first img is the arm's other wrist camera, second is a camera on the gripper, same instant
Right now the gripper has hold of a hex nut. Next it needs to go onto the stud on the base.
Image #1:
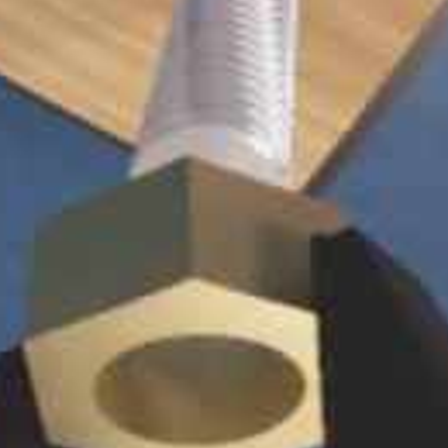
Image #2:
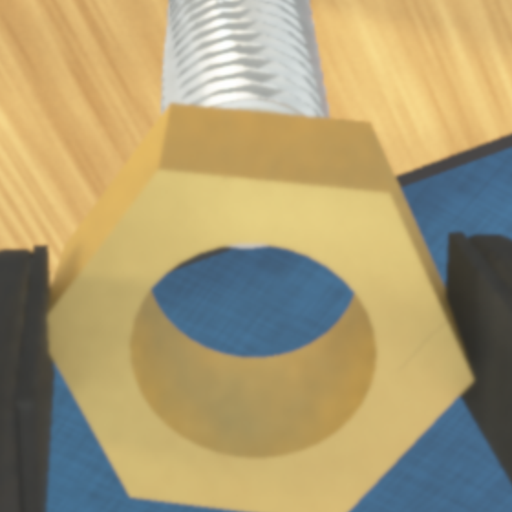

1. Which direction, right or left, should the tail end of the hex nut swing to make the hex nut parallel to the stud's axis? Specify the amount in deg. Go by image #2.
right, 1°

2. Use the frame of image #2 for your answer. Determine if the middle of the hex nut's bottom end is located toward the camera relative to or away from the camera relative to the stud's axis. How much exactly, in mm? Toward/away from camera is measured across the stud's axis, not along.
0.0 mm

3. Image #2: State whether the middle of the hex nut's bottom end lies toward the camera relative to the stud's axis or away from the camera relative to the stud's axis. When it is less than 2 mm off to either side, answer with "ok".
ok

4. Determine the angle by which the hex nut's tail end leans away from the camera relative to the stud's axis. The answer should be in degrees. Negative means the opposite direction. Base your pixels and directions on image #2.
-10

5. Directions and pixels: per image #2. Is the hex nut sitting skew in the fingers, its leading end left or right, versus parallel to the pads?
right
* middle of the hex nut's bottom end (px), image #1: [194, 271]
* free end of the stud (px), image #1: [207, 188]
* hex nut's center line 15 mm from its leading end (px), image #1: [199, 378]
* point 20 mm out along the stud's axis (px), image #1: [189, 298]
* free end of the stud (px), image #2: [247, 179]
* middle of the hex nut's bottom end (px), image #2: [251, 264]
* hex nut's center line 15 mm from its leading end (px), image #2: [251, 342]
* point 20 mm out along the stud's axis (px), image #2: [253, 293]
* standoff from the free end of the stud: 15.5 mm
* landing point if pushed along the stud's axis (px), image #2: [247, 179]
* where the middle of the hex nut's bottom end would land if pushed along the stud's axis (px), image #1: [207, 189]

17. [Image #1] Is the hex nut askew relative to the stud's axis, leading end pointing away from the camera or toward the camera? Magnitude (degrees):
toward, 6°

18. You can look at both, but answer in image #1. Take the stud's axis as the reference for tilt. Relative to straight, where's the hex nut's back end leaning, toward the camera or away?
It's leaning away from the camera.

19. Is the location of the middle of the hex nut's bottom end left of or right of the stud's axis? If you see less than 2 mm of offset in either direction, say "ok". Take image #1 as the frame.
ok
